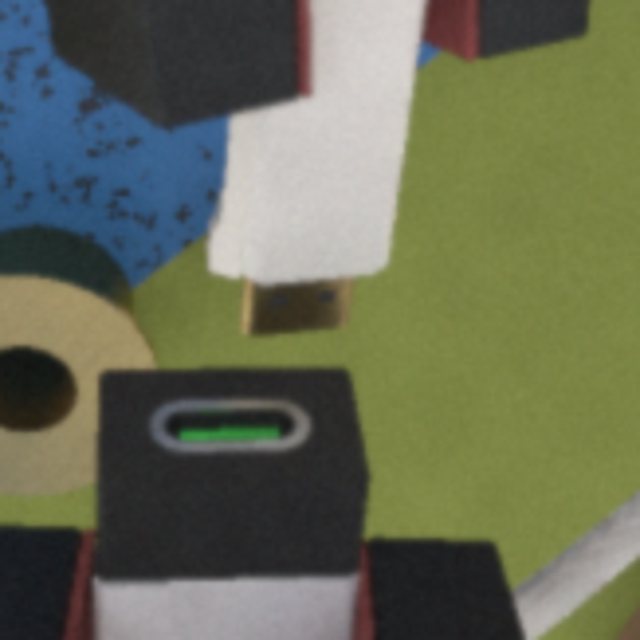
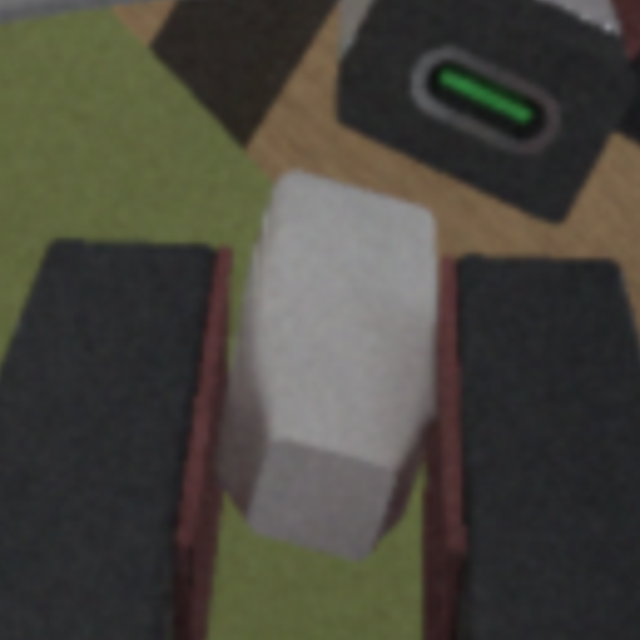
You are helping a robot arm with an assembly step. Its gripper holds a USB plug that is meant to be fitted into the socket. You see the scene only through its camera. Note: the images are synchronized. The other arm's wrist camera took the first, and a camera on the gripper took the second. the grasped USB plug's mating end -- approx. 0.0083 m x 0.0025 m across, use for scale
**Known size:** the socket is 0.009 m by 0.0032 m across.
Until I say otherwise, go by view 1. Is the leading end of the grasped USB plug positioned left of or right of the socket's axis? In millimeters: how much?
right, 4.0 mm

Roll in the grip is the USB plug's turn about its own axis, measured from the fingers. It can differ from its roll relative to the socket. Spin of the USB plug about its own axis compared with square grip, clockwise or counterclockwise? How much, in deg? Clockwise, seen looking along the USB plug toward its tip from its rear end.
clockwise, 14 degrees

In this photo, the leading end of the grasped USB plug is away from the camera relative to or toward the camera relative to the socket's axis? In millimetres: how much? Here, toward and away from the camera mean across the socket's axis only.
away, 11.1 mm

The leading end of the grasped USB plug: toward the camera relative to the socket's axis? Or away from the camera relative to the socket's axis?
away

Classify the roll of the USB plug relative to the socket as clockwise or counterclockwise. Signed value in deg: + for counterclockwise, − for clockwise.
10

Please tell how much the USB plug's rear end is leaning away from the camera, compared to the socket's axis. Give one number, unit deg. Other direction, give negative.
-1

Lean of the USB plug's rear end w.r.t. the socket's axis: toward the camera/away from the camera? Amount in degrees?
toward, 1 degree
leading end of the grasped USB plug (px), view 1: (294, 324)
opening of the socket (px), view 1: (230, 425)
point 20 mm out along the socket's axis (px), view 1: (246, 174)
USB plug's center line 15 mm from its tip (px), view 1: (314, 151)
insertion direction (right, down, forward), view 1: [-0.08, 0.89, 0.45]
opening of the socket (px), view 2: (486, 100)
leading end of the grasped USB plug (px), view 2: (345, 201)
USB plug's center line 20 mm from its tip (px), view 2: (333, 341)
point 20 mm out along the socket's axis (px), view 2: (502, 231)
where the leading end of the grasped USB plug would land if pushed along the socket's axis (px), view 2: (345, 199)
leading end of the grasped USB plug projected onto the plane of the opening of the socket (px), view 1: (294, 327)
